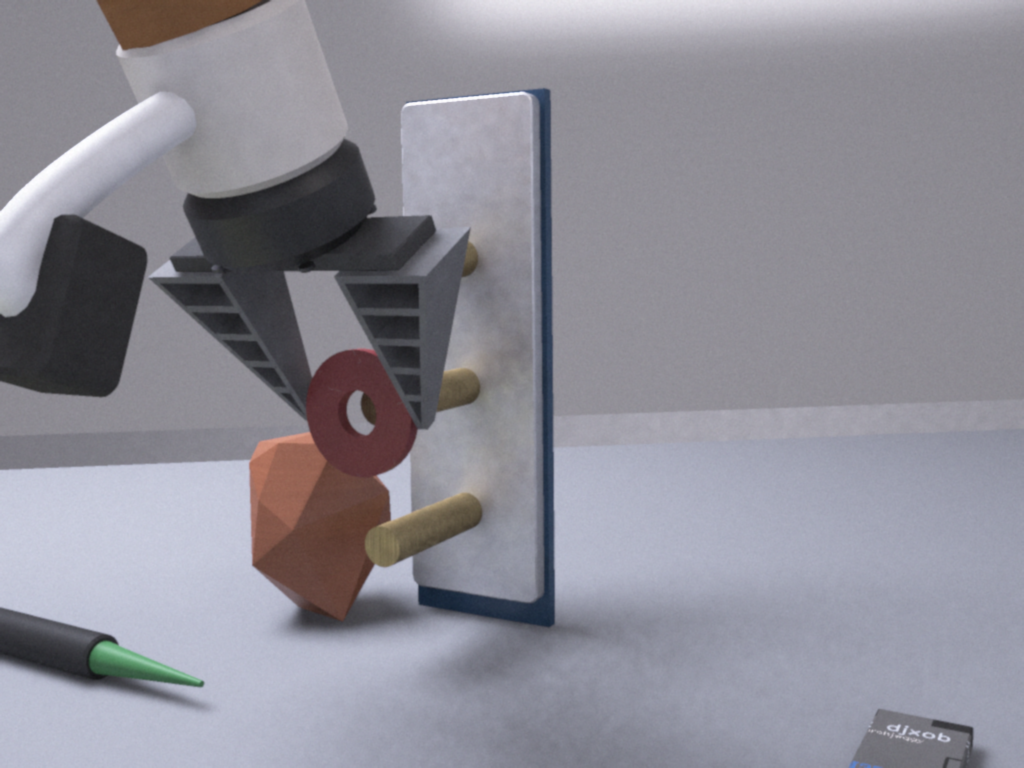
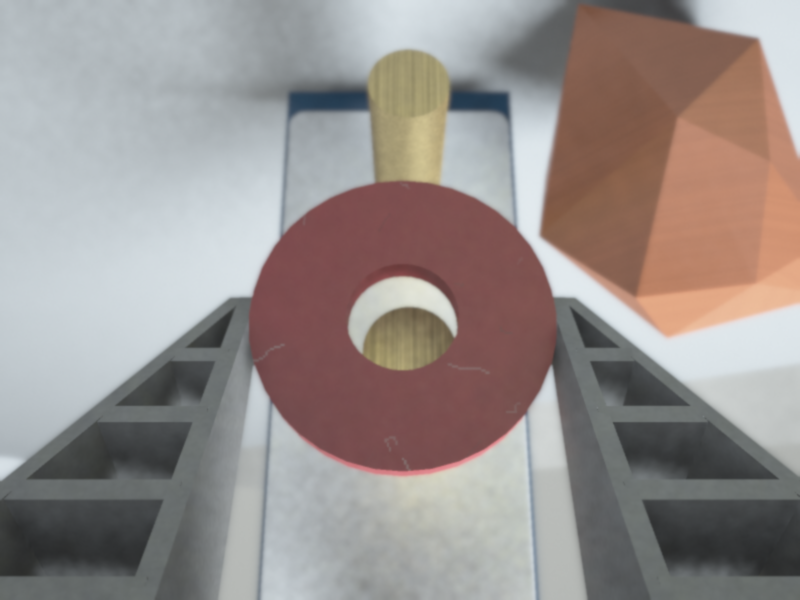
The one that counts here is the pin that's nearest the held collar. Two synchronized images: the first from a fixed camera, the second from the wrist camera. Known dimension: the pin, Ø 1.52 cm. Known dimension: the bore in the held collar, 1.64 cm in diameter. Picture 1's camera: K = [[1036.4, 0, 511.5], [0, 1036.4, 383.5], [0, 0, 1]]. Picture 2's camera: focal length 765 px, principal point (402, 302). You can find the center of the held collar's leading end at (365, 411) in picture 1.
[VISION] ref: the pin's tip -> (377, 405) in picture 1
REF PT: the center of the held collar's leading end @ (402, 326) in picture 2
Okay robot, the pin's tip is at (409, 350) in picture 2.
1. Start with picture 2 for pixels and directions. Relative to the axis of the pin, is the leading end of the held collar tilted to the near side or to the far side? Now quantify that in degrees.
0°
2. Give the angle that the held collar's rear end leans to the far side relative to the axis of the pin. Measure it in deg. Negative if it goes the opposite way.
0
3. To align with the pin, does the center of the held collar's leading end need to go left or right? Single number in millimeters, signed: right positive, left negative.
1
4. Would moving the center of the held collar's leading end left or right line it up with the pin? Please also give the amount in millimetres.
1 mm right
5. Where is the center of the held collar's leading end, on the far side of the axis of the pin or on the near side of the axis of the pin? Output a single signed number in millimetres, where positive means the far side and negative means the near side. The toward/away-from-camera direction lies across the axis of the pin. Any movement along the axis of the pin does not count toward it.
1
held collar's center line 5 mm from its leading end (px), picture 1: (357, 413)
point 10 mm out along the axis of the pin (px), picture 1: (361, 409)
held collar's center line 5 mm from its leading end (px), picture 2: (402, 315)
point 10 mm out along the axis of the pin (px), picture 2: (410, 330)
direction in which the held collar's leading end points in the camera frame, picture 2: [0.00, 0.35, 0.94]
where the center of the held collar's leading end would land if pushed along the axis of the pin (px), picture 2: (402, 344)
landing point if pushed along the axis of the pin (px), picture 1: (380, 408)
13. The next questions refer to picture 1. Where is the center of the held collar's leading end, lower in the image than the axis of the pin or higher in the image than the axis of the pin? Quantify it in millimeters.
1 mm lower
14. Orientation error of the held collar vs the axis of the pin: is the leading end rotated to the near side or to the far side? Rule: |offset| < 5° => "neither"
neither
